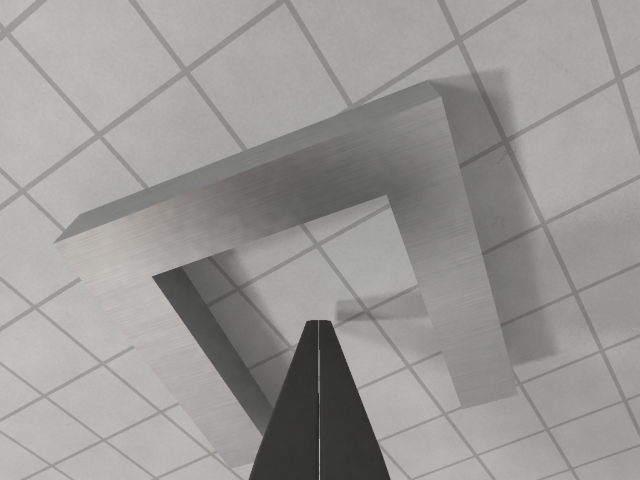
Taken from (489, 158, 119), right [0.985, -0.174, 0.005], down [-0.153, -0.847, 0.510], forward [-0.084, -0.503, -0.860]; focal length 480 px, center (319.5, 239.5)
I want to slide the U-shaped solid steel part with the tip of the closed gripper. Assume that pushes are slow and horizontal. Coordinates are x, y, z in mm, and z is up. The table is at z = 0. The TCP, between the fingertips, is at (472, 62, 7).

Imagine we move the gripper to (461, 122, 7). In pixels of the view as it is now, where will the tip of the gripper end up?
(230, 148)

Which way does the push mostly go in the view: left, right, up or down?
up

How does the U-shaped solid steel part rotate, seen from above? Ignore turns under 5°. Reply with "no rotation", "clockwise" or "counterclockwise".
no rotation

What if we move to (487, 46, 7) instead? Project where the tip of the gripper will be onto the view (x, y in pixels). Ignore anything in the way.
(372, 361)

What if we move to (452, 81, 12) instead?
(236, 299)
